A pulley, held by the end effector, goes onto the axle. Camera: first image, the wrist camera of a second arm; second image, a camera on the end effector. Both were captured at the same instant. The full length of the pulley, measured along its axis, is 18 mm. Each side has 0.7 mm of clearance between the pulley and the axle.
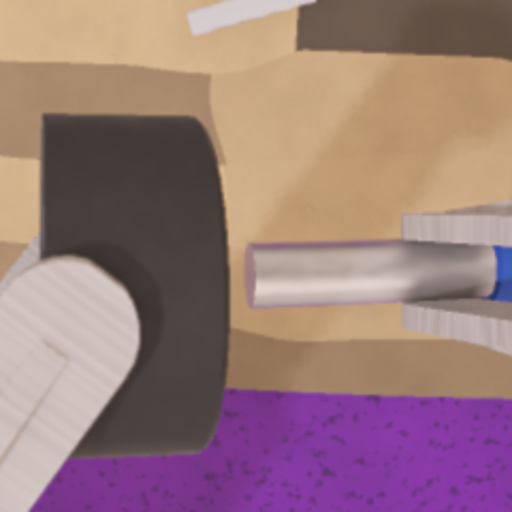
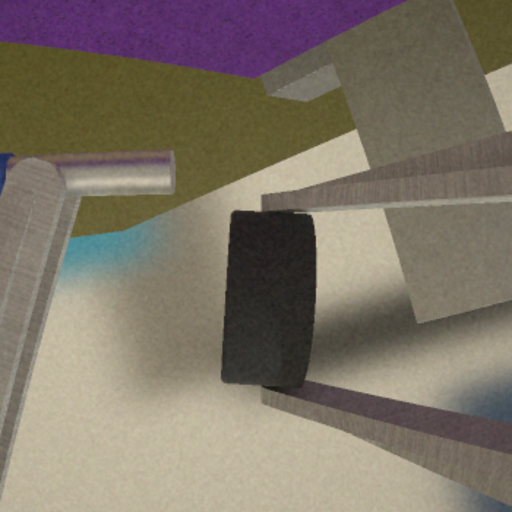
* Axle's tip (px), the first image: x=249, y=275
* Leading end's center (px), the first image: x=194, y=284
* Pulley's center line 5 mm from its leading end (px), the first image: x=151, y=285
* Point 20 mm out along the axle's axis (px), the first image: x=113, y=279
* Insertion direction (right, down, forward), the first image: [0.98, -0.02, 0.18]
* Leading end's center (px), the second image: x=226, y=296
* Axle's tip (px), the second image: x=172, y=171
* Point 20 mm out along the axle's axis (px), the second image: x=263, y=170
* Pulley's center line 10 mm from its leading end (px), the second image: x=271, y=299
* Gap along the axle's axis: 11 mm
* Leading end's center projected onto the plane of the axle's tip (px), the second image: x=175, y=296
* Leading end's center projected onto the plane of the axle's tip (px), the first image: x=291, y=281
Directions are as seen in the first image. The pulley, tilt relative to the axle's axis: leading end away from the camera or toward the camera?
Away
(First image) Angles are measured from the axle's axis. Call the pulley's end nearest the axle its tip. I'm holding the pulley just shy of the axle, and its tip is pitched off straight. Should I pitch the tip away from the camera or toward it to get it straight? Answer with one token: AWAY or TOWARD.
TOWARD
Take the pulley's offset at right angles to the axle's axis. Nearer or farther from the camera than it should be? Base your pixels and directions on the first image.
nearer
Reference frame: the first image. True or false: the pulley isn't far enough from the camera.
True
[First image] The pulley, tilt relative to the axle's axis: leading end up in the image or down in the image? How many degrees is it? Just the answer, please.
Down, 1°
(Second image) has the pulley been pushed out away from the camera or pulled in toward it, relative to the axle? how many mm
pushed out away from the camera, 3 mm
